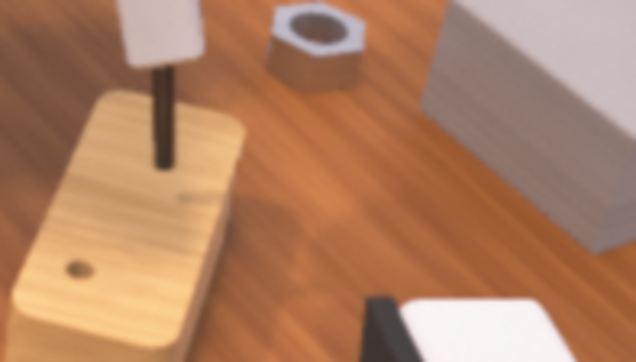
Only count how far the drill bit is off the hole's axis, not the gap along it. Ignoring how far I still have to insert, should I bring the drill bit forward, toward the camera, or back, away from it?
I should bring it forward.
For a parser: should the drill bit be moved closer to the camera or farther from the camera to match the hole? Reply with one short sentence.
It should be moved closer to the camera.
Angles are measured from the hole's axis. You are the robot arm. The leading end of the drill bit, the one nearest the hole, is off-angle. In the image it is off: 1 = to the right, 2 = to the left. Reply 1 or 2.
1
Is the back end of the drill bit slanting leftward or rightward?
It slants leftward.
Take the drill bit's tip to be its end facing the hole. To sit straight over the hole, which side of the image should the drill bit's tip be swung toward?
Left
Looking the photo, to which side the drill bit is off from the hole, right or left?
Right
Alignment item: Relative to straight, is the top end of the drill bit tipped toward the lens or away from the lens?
The top end is tipped 12° toward the lens.
